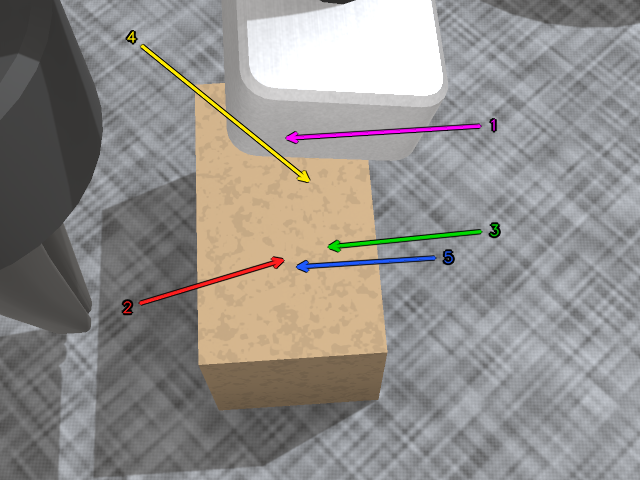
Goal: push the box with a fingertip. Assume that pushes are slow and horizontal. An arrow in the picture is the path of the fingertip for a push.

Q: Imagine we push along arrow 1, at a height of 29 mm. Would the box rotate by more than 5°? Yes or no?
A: Yes
